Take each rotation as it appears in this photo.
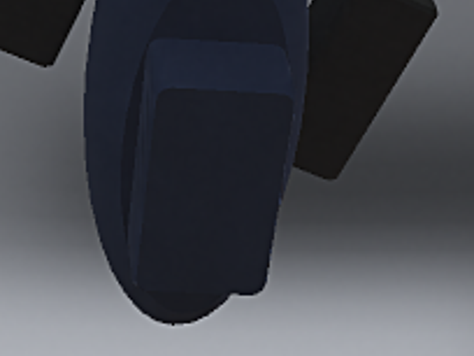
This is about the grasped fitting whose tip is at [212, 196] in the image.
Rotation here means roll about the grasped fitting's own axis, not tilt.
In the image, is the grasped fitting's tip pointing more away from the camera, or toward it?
toward
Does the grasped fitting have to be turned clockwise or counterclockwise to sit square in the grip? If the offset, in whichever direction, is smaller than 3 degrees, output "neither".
clockwise
